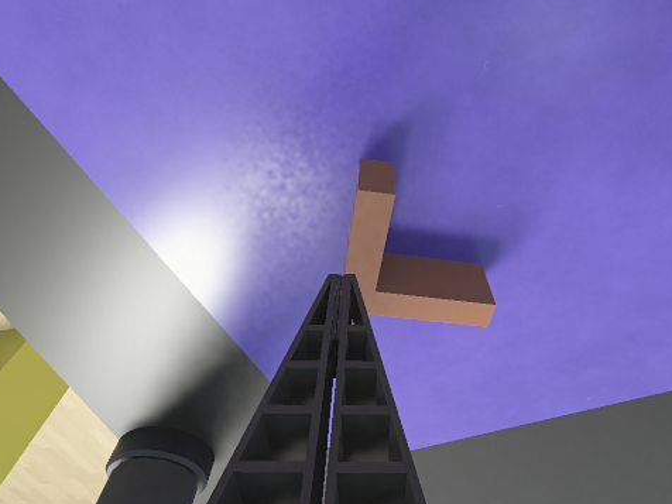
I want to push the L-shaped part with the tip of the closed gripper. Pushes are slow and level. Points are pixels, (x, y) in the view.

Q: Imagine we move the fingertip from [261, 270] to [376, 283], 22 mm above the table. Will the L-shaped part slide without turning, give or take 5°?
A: No
